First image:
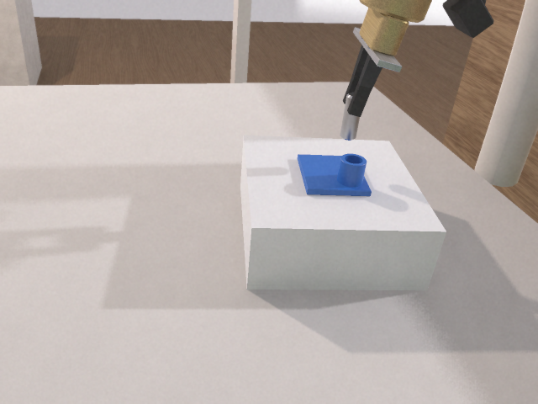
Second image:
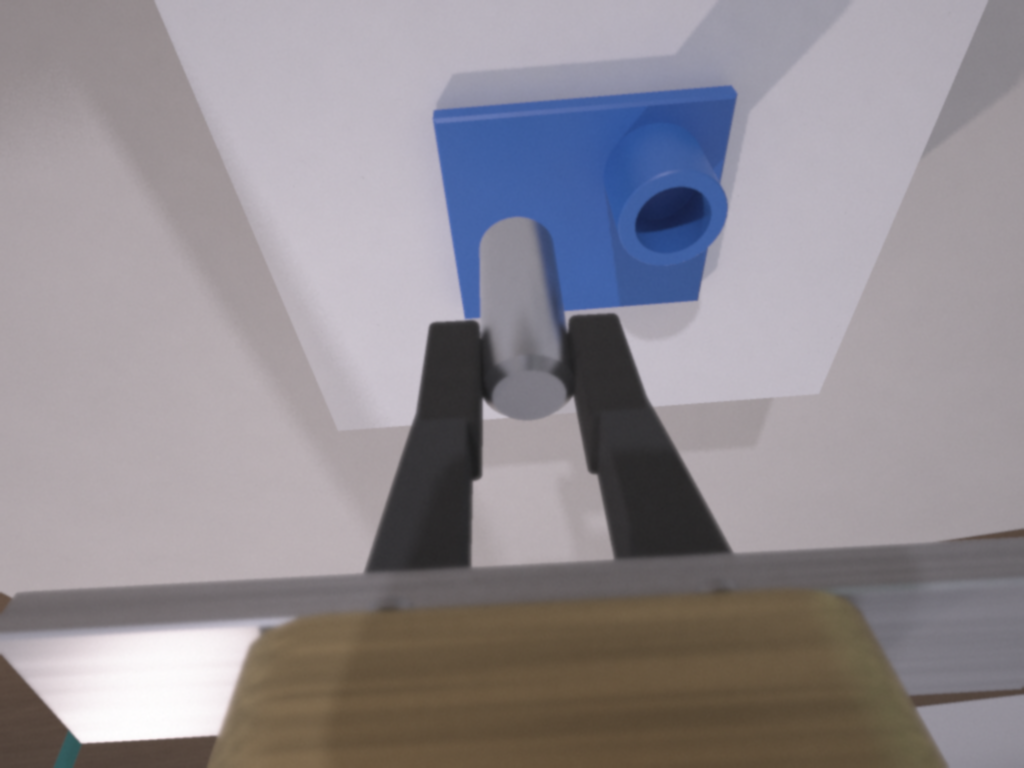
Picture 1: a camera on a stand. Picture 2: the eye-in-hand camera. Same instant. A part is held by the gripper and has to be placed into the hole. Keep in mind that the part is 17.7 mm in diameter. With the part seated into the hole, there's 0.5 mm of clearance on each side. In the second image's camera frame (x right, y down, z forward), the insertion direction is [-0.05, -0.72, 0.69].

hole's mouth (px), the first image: [353, 159]
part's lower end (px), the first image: [347, 137]
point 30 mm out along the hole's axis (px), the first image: [358, 132]
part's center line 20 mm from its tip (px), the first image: [350, 120]
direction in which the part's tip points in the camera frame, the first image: [-0.08, 0.85, 0.53]
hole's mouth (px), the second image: [672, 221]
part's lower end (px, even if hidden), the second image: [516, 245]
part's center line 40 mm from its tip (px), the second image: [526, 362]
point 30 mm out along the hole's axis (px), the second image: [704, 298]
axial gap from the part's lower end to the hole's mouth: 6.2 mm
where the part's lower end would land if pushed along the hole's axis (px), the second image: [515, 230]
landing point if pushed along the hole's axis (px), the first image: [346, 142]
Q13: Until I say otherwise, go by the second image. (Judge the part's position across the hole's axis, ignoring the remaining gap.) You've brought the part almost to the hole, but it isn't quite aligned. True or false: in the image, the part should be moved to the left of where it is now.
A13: False
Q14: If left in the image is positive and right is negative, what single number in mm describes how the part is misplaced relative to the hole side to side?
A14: +37.6 mm
